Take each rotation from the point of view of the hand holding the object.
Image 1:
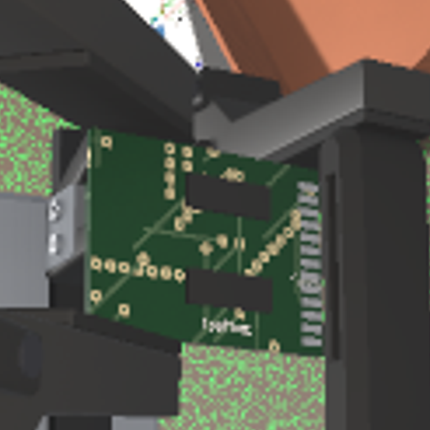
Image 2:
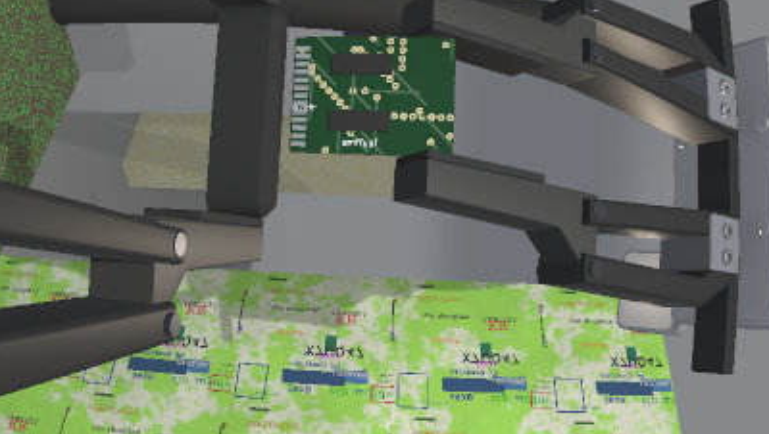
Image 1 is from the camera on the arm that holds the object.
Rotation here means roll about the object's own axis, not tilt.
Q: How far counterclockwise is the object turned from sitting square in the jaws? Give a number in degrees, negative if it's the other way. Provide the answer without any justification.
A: 6
